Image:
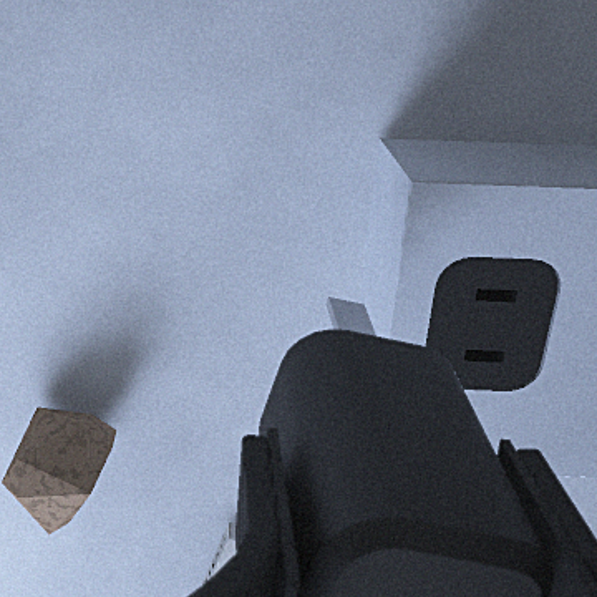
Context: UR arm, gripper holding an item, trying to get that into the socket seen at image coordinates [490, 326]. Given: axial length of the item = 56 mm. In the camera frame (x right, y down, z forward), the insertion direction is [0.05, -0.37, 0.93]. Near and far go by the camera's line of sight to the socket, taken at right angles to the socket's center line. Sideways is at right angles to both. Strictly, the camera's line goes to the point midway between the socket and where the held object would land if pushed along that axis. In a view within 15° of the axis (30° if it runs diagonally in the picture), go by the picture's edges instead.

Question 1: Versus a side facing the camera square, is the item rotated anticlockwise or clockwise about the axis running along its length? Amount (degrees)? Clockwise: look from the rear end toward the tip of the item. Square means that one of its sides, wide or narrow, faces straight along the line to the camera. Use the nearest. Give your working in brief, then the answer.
Across its tip, its midline runs from x=315, y=329 to x=350, y=336
Square to the camera, that would run from x=315, y=337 to x=350, y=328
So it's rolled about 32° clockwise
So: clockwise, 32°
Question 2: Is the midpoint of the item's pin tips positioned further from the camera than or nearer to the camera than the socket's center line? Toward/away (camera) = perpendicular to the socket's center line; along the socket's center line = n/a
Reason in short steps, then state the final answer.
Tip at x=332, y=333, socket at x=490, y=326
Gap along the axis ≈ 9.9 mm
Pushed straight in, it lands at x=324, y=306
Its miss has a component of 83.5 px nearer to the camera
Scale that way ≈ 4.75 px/mm
Offset = 83.5 / 4.75 = 17.6 mm
So: nearer
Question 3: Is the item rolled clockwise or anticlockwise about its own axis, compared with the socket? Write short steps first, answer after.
Across its tip, its midline runs from x=315, y=329 to x=350, y=336
Matched to the socket, that would run from x=314, y=332 to x=351, y=333
So it's rolled about 12° clockwise
So: clockwise
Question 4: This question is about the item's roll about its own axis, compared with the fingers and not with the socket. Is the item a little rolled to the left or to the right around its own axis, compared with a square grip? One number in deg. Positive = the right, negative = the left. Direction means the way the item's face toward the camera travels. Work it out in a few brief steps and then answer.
Across its tip, its midline runs from x=315, y=329 to x=350, y=336
Square in the fingers, that would run from x=314, y=332 to x=351, y=333
So it's rolled about 12° to the right
So: 12
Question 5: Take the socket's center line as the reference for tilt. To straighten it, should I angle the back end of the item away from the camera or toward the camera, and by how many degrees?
Toward the camera, 4 degrees
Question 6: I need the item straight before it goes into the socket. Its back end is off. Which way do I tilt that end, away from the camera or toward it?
Toward the camera.
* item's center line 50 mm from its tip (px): x=405, y=578
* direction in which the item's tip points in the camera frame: [0.03, -0.44, 0.90]
